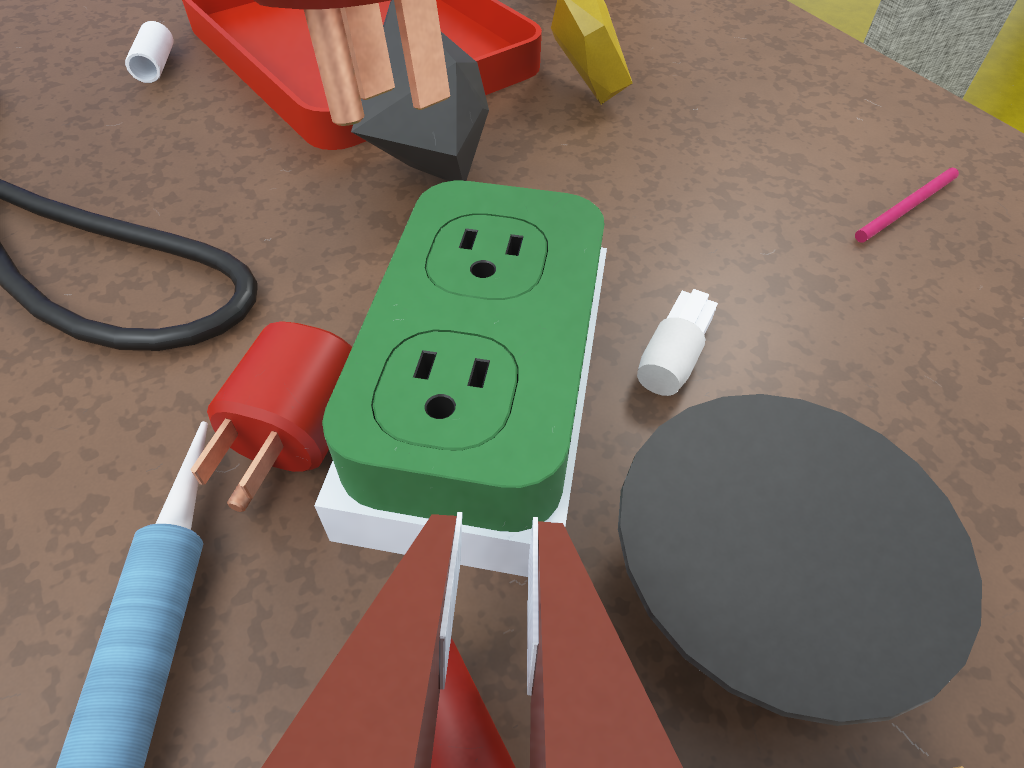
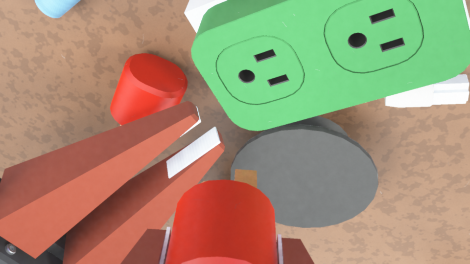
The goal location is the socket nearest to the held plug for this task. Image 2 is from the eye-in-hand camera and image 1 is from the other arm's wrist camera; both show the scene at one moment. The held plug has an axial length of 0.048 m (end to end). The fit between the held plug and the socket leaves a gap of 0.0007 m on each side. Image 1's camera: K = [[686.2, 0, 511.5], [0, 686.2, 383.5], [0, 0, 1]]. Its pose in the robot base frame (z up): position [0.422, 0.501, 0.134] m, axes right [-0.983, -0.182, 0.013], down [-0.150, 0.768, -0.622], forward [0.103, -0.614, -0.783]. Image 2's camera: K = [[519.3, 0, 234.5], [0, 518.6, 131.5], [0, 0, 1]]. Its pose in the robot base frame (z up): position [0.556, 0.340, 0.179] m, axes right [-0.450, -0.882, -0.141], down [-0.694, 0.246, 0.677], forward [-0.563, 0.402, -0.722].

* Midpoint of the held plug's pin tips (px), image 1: (379, 109)
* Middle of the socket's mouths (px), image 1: (446, 385)
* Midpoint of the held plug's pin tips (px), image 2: (227, 187)
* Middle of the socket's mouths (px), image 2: (259, 72)
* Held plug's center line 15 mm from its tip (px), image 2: (224, 220)
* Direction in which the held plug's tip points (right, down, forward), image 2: [0.03, -0.50, 0.86]
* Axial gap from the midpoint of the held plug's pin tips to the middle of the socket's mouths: 66.0 mm
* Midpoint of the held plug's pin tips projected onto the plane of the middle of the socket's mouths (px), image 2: (252, 60)
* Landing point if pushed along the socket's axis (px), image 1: (419, 382)
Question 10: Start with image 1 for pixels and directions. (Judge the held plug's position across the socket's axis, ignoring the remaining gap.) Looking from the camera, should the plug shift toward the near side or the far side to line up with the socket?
Near side
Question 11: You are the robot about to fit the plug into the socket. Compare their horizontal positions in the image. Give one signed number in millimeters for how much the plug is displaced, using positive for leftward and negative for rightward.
+5.9 mm
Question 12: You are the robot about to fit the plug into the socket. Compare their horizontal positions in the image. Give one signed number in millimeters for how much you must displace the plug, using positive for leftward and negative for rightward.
-5.9 mm
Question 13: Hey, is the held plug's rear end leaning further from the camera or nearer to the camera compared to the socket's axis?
Further
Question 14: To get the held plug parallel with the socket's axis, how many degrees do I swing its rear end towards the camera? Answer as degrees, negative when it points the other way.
14
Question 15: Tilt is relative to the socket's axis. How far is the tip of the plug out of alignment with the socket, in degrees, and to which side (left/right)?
4 degrees, right
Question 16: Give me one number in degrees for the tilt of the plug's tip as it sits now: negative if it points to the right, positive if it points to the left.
-4°
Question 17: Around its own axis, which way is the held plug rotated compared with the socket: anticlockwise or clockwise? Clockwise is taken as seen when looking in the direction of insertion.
Clockwise
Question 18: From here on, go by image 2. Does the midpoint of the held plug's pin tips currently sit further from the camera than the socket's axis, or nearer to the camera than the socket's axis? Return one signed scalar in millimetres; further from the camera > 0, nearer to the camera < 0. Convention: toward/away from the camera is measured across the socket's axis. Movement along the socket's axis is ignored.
-5.1
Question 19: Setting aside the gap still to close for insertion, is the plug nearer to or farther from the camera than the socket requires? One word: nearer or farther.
nearer
